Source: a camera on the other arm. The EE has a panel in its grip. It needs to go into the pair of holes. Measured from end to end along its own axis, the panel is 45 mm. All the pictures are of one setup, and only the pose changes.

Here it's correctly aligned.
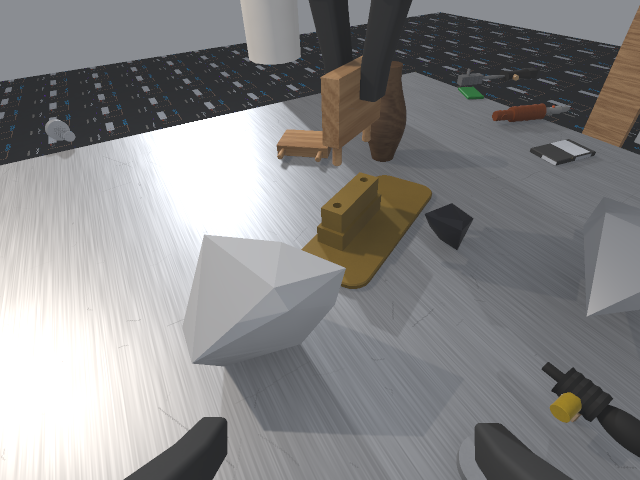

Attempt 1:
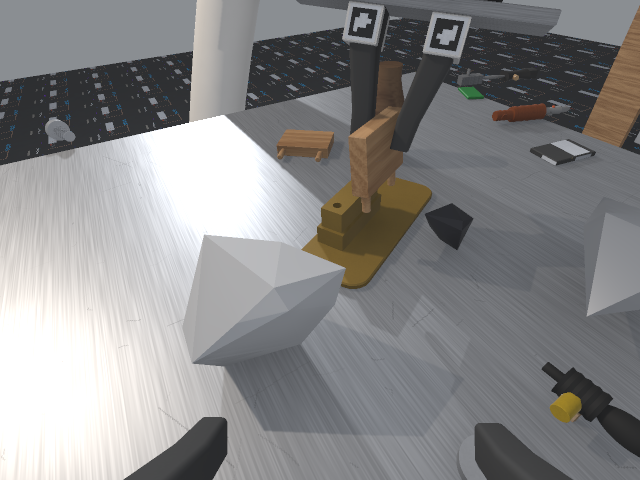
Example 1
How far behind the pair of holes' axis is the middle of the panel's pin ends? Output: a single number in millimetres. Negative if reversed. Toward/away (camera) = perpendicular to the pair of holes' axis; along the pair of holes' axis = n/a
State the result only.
-5.4

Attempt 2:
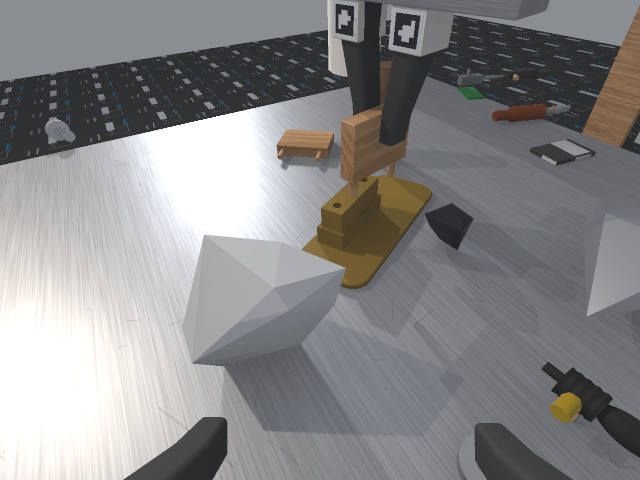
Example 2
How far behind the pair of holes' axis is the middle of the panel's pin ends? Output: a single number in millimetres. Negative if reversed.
2.8

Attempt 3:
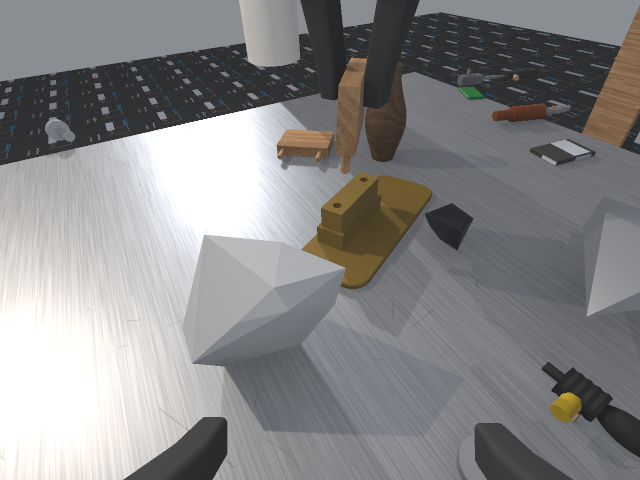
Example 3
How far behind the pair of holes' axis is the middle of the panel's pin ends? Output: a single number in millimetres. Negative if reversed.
-3.4
